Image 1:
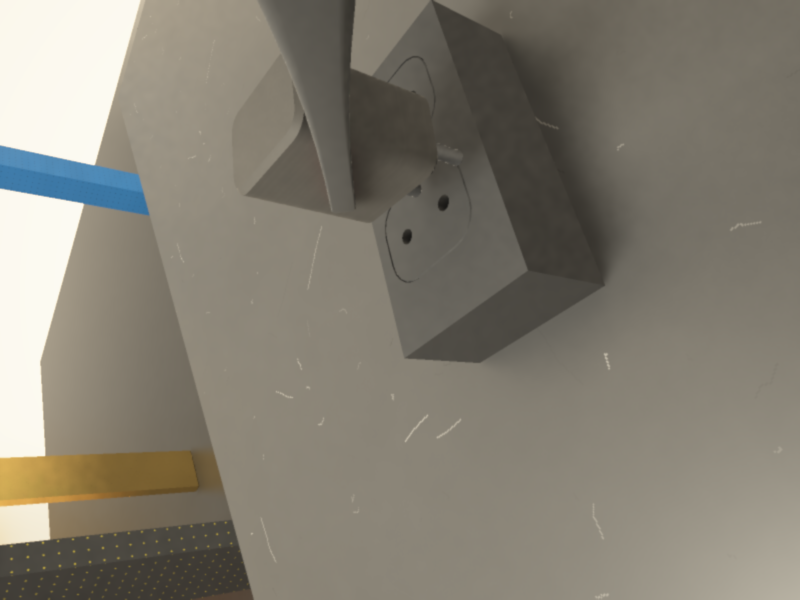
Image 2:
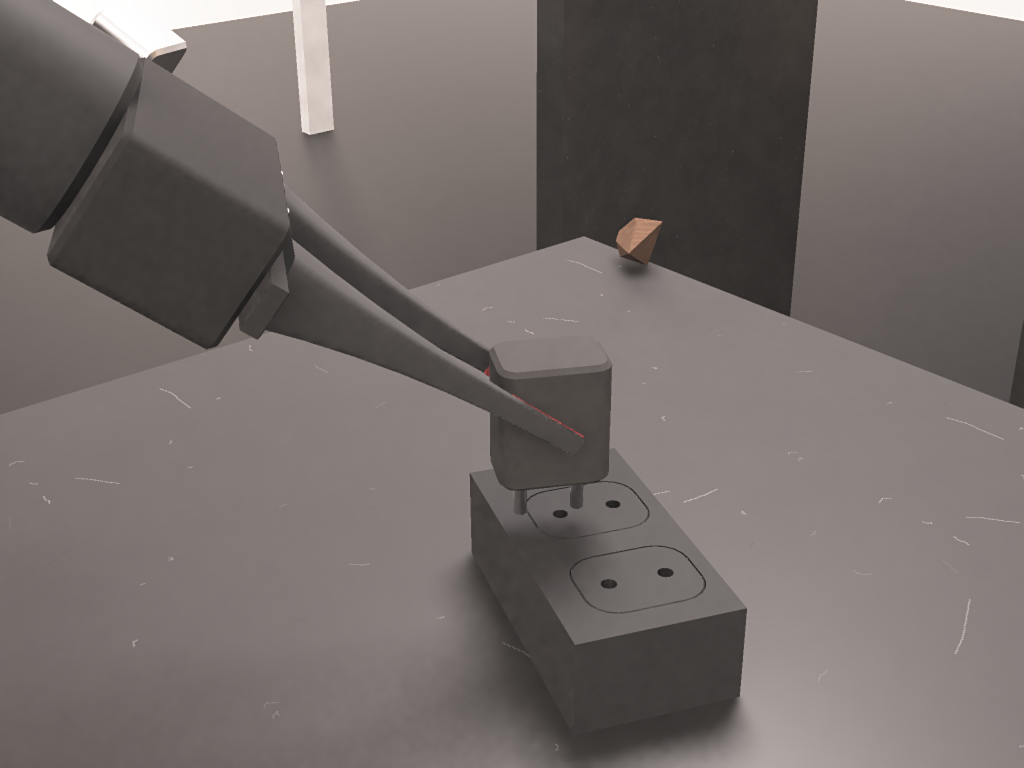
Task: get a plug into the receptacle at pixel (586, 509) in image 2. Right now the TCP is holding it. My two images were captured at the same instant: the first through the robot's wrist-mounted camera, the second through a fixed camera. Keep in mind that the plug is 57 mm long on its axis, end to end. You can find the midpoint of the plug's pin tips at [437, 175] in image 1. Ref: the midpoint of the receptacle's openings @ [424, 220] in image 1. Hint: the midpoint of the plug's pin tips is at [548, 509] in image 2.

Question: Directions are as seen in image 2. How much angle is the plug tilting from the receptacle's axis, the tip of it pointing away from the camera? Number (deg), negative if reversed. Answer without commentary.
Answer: 1
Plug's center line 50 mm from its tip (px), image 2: [549, 373]
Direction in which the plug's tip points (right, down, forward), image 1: [0.80, 0.12, 0.59]
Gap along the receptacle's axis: 6 mm
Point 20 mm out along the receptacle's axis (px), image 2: [587, 457]
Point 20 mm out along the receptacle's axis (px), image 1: [372, 208]

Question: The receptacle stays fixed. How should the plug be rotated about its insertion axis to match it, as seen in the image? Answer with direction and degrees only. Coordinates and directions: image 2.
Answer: counterclockwise 7 degrees

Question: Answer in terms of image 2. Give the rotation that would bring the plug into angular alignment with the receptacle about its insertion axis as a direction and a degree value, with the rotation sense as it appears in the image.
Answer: anticlockwise 7 deg
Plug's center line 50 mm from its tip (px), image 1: [286, 129]

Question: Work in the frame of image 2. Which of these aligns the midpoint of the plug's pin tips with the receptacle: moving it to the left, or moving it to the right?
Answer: Right

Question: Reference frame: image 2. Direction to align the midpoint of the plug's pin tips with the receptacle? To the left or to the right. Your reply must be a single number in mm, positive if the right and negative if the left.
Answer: 13
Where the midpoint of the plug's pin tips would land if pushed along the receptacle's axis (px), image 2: [548, 523]
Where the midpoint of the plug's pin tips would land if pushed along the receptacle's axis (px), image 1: [451, 179]
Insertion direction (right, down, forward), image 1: [0.79, 0.11, 0.60]

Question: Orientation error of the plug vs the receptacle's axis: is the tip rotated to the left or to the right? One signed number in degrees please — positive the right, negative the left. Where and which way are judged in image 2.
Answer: 0

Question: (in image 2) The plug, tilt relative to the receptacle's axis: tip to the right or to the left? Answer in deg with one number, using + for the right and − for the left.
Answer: 0

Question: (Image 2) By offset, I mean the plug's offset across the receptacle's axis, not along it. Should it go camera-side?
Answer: No.

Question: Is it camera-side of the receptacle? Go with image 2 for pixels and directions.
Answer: Yes.
